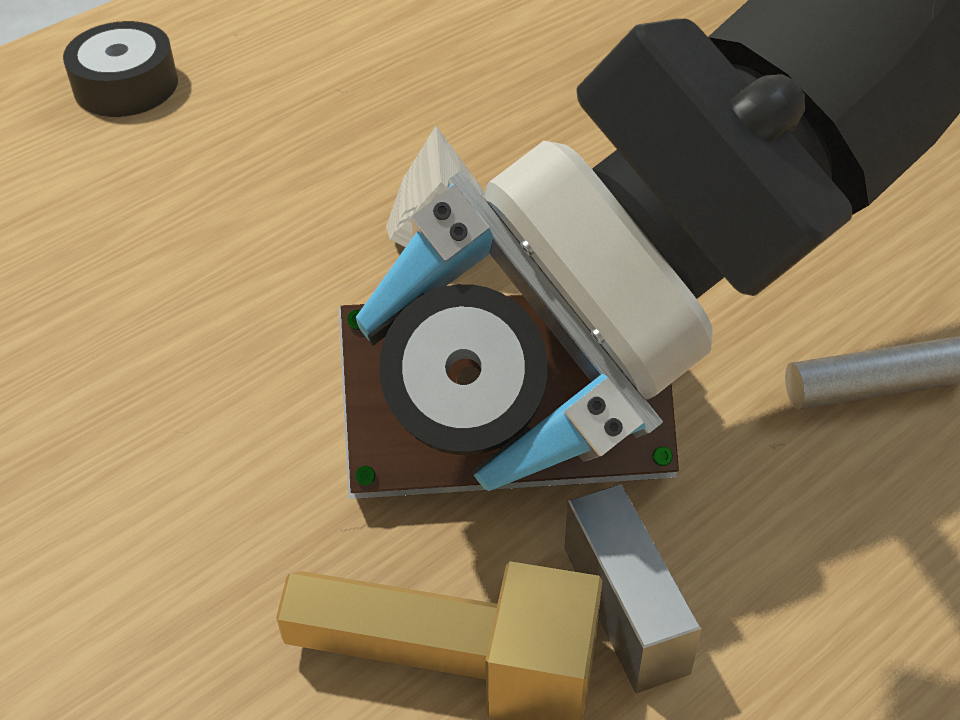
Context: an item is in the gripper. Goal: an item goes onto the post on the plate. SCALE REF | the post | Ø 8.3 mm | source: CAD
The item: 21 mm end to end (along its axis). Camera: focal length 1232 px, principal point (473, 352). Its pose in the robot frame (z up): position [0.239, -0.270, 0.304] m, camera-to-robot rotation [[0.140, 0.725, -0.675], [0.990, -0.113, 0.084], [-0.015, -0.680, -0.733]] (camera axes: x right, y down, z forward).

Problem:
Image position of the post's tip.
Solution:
(469, 379)
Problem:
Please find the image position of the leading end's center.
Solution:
(465, 375)
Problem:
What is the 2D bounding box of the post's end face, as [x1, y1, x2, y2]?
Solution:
[456, 366, 482, 392]
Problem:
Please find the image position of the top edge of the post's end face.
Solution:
(469, 366)
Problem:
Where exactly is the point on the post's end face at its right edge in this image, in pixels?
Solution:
(482, 379)
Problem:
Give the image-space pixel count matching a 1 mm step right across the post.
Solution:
3.1
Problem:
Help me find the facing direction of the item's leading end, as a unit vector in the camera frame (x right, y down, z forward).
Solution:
[0.02, 0.14, 0.99]
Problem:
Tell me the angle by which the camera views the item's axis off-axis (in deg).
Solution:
7°
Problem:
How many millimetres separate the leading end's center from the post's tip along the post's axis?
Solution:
Unclear from nearly end-on: probably 0 to 25 mm. A side view would help.
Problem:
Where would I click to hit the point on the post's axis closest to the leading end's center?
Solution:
(470, 377)
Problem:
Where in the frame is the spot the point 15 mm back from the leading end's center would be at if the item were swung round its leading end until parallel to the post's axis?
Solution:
(466, 370)
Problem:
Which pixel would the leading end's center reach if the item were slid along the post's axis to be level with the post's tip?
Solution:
(465, 377)
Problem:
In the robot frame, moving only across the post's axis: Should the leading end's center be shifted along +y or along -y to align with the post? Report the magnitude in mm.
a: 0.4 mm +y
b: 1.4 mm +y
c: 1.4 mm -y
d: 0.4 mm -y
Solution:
b
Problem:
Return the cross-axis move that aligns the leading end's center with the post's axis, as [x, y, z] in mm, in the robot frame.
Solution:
[0.7, 1.4, -0.4]
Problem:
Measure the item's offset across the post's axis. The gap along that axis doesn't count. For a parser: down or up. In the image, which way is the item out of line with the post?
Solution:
up
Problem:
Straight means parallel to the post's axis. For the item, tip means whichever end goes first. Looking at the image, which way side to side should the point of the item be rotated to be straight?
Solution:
Left
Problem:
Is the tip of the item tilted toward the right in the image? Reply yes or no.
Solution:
yes
